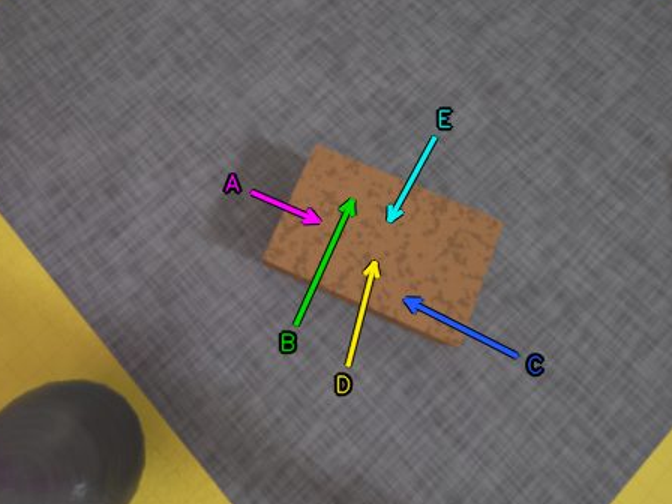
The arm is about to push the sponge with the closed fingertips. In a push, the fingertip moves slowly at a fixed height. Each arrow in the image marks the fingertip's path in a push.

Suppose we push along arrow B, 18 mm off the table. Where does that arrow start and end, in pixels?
From (296, 324) to (351, 201)

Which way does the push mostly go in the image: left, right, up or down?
up

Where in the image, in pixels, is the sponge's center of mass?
(378, 245)

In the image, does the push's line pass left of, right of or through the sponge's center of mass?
Left of it

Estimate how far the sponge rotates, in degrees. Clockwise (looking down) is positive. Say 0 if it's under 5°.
41
